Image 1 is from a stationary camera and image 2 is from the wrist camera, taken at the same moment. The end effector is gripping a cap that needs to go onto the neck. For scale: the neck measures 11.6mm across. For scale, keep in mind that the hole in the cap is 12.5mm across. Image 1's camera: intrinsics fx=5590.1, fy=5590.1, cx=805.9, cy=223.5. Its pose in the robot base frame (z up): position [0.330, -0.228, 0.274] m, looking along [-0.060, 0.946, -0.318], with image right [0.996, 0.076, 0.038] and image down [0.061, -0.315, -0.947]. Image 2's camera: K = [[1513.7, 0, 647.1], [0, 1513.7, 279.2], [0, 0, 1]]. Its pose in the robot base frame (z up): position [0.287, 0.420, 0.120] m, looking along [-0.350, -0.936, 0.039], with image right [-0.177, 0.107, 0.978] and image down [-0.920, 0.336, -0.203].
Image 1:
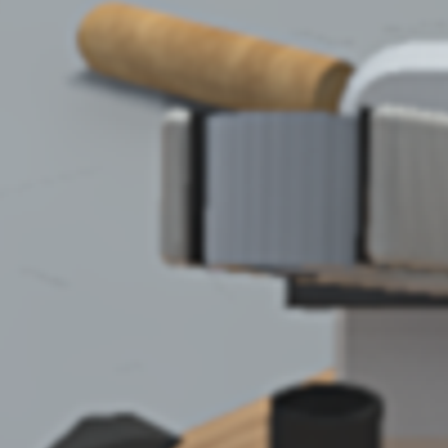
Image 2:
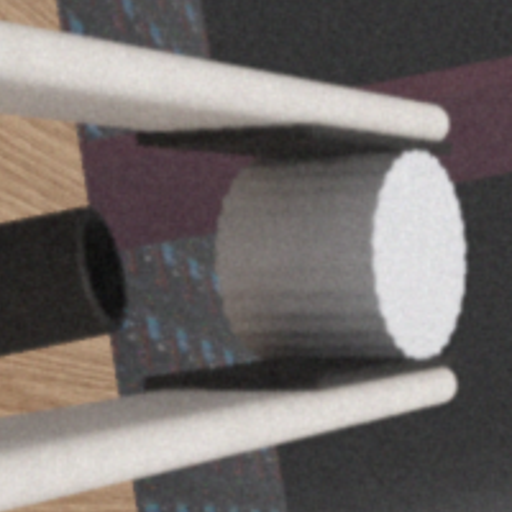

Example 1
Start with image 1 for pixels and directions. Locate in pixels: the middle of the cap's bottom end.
(299, 268)
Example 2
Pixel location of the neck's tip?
(326, 400)
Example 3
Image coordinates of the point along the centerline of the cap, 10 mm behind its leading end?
(301, 167)
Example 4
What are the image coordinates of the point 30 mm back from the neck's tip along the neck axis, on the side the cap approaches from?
(329, 112)
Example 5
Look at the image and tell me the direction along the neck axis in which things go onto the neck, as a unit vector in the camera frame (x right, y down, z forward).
[-0.04, 0.95, 0.32]
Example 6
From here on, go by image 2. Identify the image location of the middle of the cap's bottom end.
(272, 258)
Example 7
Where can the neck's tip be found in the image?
(104, 269)
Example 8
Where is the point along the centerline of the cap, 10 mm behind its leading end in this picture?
(373, 256)
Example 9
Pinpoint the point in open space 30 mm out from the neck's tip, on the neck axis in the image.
(438, 200)
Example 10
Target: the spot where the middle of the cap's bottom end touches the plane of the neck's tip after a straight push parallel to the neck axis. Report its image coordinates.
(116, 290)
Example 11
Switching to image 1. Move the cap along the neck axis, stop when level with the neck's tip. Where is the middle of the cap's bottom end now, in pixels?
(298, 403)
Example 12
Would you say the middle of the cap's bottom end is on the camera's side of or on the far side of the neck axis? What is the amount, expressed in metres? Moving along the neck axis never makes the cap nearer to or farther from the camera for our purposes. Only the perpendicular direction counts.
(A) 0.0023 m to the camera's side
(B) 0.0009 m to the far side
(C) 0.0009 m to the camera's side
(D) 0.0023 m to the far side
C
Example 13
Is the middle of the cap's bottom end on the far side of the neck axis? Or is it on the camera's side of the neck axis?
Camera's side
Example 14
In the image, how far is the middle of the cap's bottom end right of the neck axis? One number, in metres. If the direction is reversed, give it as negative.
-0.0028
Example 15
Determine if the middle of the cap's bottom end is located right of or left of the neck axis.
Left
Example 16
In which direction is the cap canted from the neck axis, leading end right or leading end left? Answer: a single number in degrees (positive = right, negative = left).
-1
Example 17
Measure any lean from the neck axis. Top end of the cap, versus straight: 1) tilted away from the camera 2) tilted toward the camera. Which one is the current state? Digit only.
1
